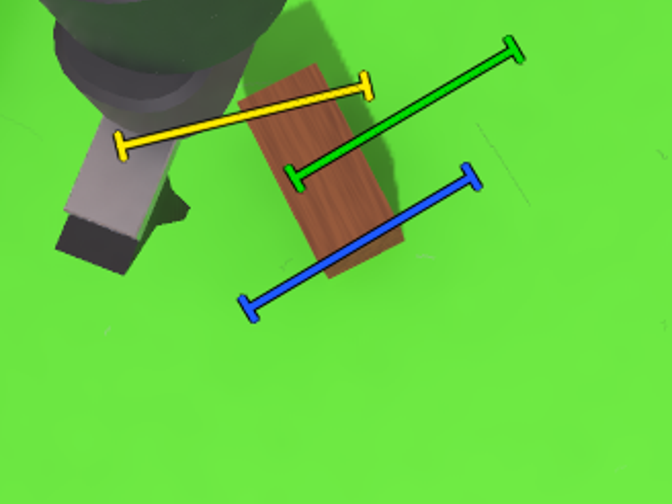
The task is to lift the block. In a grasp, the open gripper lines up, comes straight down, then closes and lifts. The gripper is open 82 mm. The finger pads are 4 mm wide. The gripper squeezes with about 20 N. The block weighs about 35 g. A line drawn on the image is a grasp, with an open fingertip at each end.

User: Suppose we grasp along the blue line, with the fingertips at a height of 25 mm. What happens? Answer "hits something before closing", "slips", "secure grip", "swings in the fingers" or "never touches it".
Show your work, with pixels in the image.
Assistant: Open fingertips: (248, 308) and (471, 176)
Way in: clear.
The fingers overlap it by 10 mm from their tips.
Width at the pads: 27 mm
Once gripped, the pads press on it head-on.
Weight: about 35 g
Center of mass: (322, 173), 28 mm horizontally from the middle of where it's gripped
The pads can hold that.
Answer: secure grip
